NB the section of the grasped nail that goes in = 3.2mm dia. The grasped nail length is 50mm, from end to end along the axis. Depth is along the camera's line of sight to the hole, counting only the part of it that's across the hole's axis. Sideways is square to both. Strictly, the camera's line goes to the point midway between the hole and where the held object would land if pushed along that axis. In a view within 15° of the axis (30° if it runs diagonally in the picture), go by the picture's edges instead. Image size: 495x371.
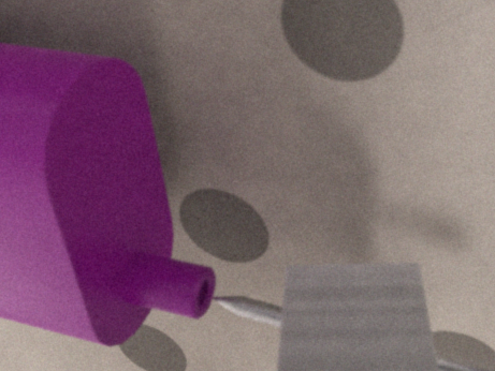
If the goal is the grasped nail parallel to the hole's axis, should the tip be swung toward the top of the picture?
No
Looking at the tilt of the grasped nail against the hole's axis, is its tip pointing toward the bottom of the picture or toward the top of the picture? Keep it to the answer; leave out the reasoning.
Up
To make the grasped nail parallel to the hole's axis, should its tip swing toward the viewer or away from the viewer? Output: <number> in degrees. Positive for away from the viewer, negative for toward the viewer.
6
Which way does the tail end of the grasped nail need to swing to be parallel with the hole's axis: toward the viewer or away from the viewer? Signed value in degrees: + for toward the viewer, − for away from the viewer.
6
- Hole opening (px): (205, 293)
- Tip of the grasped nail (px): (213, 297)
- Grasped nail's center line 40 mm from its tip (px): (447, 365)
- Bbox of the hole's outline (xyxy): [199, 279, 211, 306]
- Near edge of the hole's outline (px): (200, 292)
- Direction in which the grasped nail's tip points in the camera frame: [-0.96, -0.20, 0.19]
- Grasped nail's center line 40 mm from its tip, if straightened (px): (449, 352)
